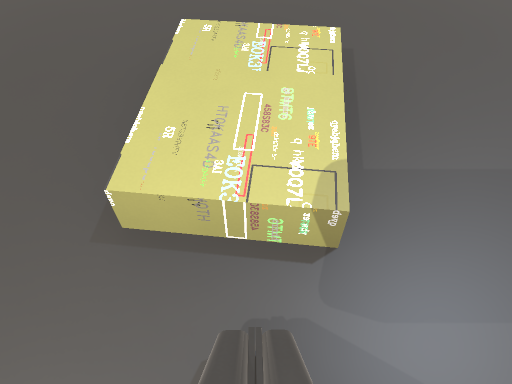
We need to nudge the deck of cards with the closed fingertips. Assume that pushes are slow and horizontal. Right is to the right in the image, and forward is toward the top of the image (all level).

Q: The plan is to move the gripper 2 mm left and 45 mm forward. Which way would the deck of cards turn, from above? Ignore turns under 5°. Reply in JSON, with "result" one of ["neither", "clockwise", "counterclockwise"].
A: {"result": "neither"}

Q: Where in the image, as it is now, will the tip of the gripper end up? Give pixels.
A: (247, 185)

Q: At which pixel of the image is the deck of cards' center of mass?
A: (246, 113)

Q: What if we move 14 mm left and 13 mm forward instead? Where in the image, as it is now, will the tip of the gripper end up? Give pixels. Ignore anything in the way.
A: (193, 291)
